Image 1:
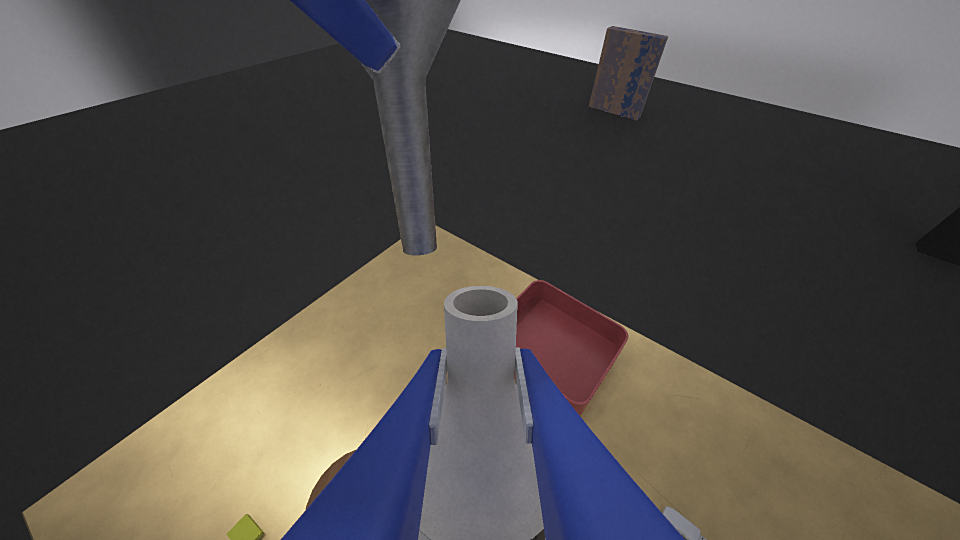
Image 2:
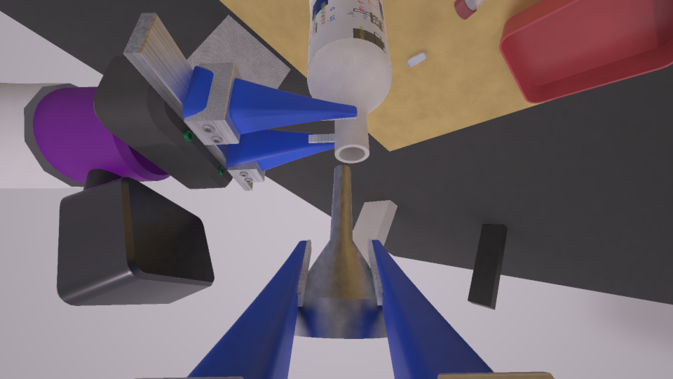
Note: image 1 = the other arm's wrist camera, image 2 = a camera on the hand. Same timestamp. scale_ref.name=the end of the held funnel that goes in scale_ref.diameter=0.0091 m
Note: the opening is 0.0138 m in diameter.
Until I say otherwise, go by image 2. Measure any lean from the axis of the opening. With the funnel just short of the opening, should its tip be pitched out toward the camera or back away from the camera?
Out toward the camera
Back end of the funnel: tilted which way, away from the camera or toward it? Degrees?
Toward the camera, 2°
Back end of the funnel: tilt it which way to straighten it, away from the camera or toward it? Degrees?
Away from the camera, 2°
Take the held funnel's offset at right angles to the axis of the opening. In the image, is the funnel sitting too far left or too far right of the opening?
Left
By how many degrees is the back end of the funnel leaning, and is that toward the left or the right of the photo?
2°, toward the left.
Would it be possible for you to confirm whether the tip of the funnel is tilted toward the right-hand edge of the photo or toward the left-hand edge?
It is tilted toward the right-hand edge.
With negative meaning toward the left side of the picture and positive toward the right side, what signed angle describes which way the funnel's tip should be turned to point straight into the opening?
-2°
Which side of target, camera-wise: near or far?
Near.
